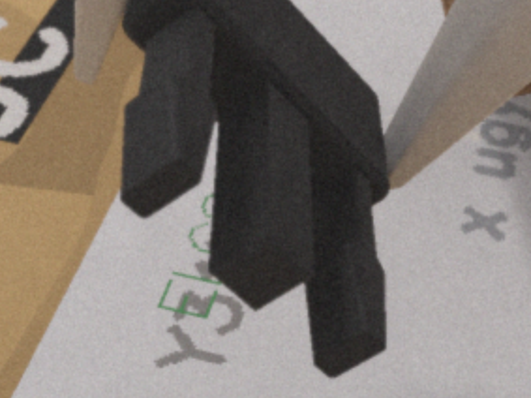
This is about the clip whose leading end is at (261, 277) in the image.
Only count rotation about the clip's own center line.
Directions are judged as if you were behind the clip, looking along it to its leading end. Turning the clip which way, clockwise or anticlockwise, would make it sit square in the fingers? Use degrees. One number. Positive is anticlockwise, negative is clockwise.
-27
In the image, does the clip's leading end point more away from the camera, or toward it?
toward
